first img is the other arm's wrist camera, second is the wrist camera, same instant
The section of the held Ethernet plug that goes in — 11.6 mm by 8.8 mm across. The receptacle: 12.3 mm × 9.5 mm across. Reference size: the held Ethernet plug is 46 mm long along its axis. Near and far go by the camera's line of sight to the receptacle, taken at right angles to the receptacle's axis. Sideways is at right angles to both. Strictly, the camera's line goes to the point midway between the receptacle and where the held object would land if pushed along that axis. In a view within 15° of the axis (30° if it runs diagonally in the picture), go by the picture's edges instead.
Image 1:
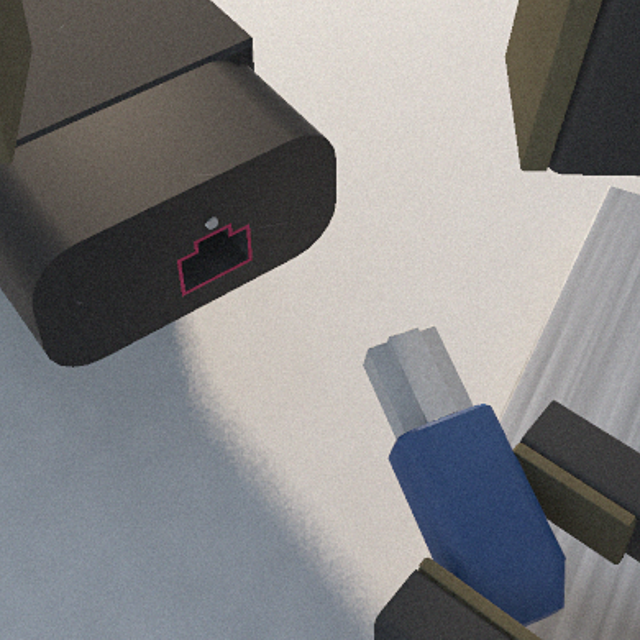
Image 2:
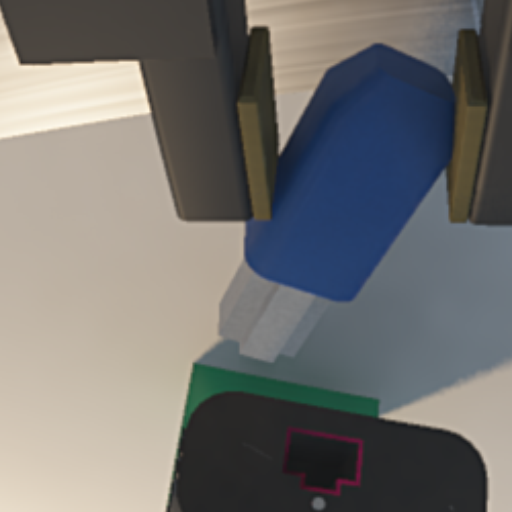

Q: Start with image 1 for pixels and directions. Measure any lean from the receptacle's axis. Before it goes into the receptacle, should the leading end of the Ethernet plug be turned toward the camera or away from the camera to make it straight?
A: away
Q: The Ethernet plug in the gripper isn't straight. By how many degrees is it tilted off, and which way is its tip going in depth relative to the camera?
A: 11°, tip toward the camera
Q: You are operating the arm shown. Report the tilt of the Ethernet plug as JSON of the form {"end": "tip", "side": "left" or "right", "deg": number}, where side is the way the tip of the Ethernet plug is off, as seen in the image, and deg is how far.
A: {"end": "tip", "side": "right", "deg": 18}
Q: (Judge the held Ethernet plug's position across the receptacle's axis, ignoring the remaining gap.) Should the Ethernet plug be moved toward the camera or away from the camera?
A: toward the camera
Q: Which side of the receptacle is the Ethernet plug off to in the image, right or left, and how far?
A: Right, 12 mm
